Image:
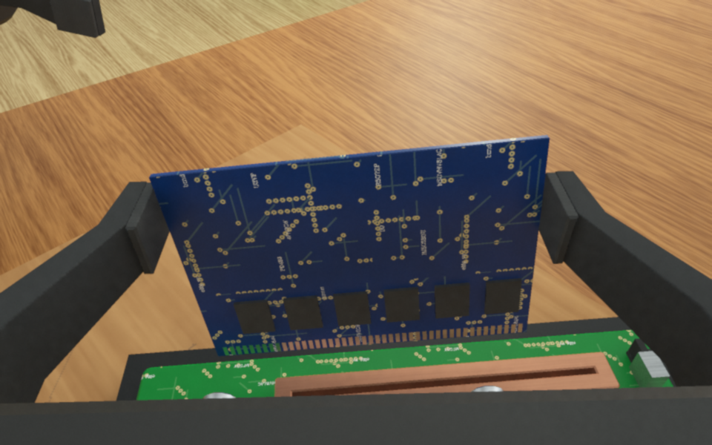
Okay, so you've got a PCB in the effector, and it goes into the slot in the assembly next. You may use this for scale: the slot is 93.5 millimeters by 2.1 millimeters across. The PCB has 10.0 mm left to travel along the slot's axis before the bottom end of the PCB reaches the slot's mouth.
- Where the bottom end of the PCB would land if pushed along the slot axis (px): (369, 361)
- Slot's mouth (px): (445, 382)
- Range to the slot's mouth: 16.9 cm

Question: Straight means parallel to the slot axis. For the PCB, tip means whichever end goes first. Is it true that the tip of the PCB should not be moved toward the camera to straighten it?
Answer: Yes
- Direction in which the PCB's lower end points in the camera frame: [0.10, 0.81, 0.58]
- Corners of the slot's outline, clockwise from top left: (298, 390), (588, 367), (591, 373), (298, 397)

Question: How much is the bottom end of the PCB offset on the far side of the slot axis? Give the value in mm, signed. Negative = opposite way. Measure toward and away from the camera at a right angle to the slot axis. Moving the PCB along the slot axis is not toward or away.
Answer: 3.9

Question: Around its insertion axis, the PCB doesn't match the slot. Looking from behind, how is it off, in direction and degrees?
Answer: Clockwise by 4°

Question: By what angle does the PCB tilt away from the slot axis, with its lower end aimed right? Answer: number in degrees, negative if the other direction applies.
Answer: 6

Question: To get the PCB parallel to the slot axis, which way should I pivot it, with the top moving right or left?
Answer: Right
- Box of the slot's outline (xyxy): [298, 367, 591, 397]

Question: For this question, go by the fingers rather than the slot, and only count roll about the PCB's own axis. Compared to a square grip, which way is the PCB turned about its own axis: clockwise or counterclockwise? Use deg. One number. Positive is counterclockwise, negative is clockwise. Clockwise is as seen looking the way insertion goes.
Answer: 0
